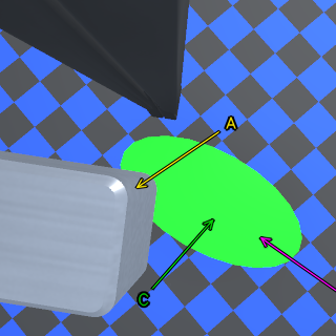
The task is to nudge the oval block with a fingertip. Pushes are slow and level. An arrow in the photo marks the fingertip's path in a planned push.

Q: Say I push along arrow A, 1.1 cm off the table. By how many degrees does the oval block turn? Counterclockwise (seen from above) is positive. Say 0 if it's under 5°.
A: 43
